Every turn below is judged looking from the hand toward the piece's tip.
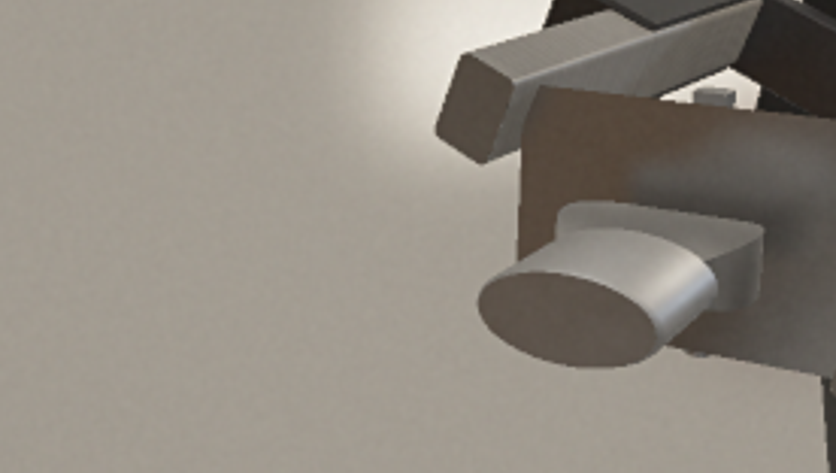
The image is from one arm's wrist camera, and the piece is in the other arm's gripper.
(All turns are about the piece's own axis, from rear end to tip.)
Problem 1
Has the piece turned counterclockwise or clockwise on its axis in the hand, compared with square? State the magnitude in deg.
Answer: 22° clockwise

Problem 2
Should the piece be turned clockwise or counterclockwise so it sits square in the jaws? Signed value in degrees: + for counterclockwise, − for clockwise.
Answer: 22
